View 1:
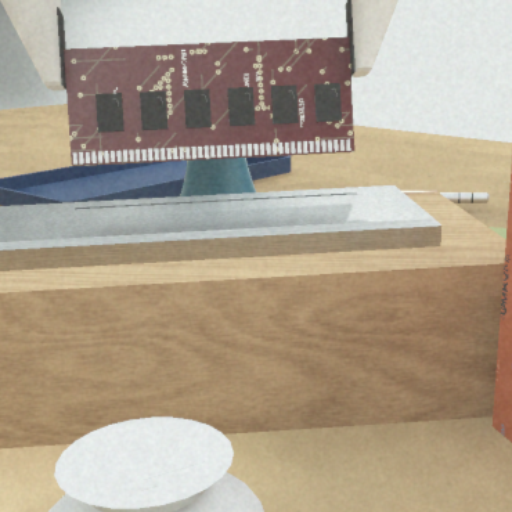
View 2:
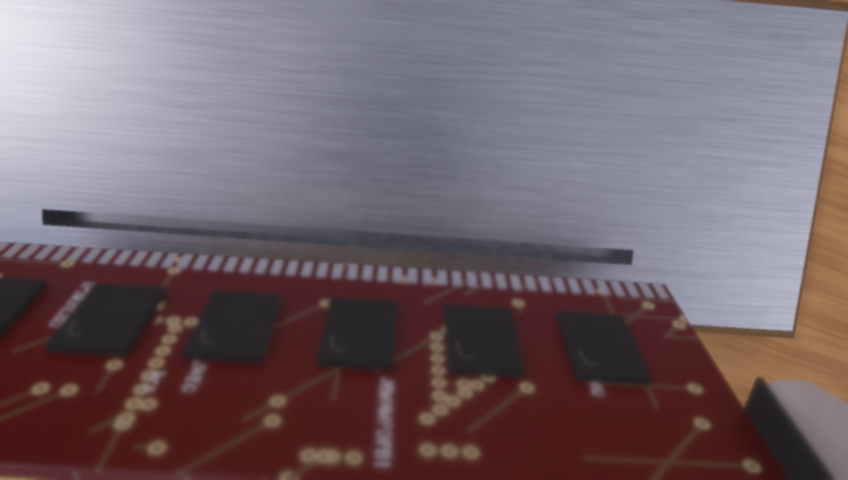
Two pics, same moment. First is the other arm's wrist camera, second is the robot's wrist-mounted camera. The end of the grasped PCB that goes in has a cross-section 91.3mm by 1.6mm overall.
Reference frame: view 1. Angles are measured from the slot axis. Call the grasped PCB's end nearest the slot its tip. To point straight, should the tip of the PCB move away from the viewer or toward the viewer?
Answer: away
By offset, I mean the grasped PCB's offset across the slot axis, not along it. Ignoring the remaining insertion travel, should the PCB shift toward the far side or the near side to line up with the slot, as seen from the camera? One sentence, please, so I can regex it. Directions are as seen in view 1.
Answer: It should shift toward the near side.
